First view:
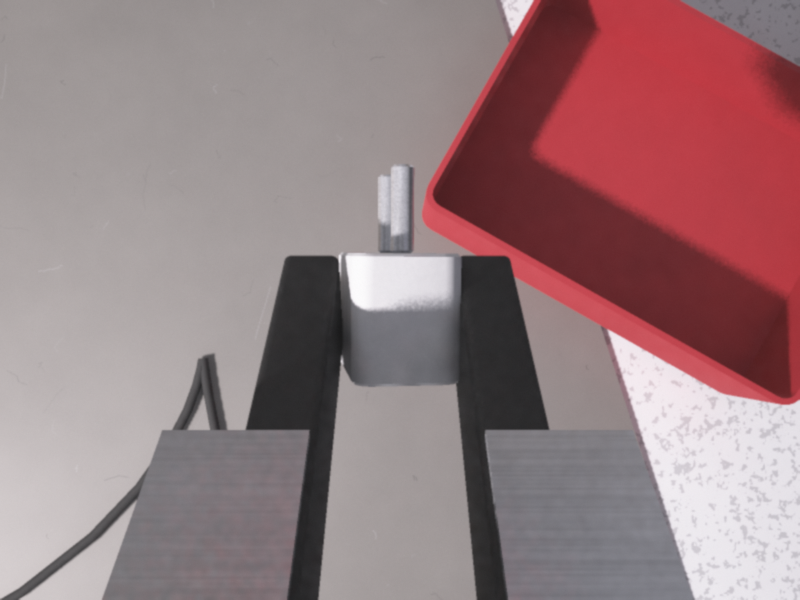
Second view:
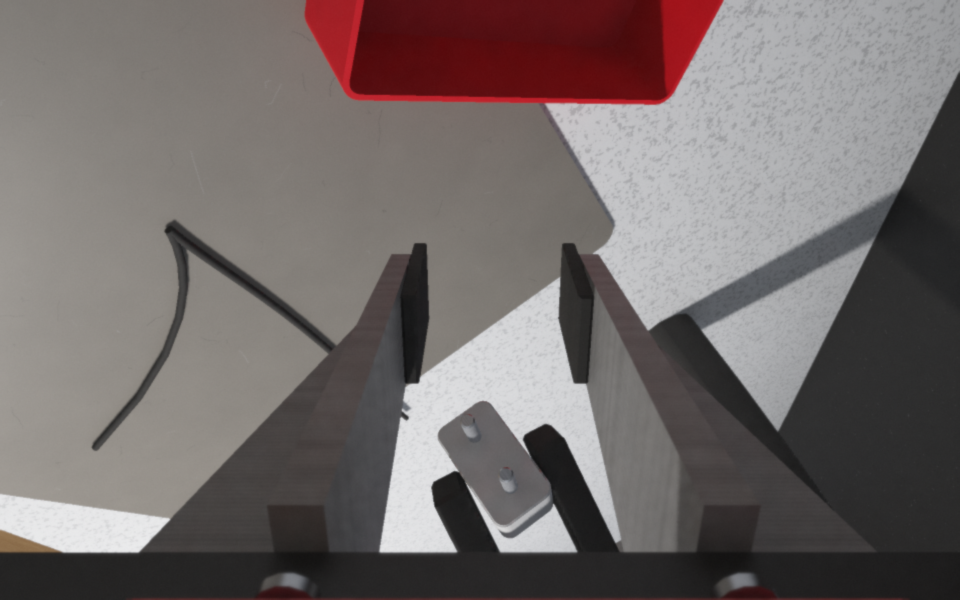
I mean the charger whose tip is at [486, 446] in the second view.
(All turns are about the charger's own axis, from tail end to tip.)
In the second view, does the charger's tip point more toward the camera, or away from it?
toward
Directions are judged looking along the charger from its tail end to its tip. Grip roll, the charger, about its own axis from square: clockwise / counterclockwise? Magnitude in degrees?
clockwise, 8.8°
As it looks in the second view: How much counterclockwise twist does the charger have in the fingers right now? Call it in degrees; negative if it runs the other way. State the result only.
8.8
